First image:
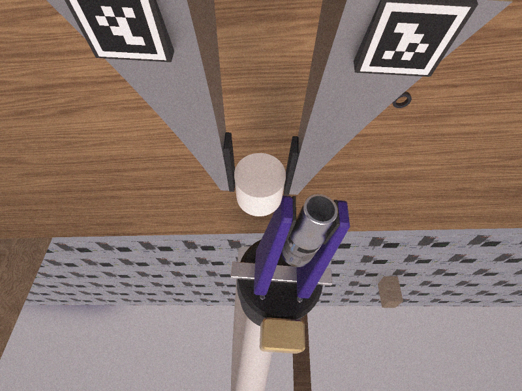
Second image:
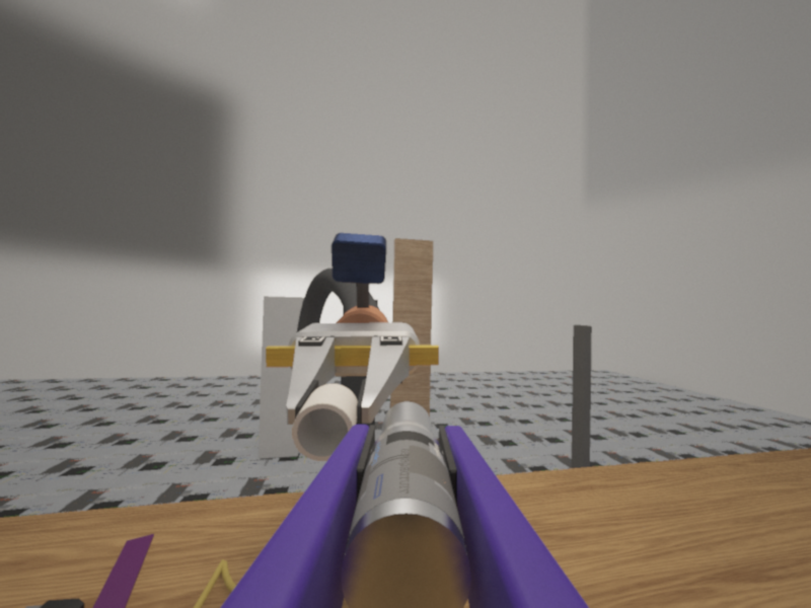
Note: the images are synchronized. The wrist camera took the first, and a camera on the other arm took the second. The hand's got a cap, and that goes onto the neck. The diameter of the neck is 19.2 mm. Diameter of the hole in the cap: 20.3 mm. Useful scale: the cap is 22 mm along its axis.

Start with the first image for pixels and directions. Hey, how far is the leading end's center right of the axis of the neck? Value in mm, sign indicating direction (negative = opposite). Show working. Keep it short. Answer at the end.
Leading end at (259, 195), neck at (320, 208)
Gap along the axis ≈ 1.4 mm
Pushed straight on, it lands at (258, 196)
Its miss has a component of 62.1 px left
Scale that way ≈ 1.84 px/mm
Offset = 62.1 / 1.84 = 33.8 mm
So: -33.8

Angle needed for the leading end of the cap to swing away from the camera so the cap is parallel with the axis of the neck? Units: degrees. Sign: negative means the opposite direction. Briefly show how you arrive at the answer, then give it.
Leading end at (259, 195)
20 mm back along its center line: (259, 177)
If it were straight, that would be at (263, 174)
The difference has a component of 3.2 px toward the camera
At about 1.71 px/mm, that's 3.2 / 1.71 = 1.9 mm
Its rear end leans asin(1.9 / 20) = 5° that way, so its leading end points away from the camera
So: -5
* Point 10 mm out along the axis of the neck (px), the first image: (325, 199)
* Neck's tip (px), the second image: (407, 425)
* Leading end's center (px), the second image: (322, 432)
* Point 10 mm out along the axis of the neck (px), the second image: (407, 416)
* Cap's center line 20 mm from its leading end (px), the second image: (331, 411)
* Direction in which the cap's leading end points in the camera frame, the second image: [0.06, 0.08, -0.99]
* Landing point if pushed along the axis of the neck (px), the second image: (321, 434)
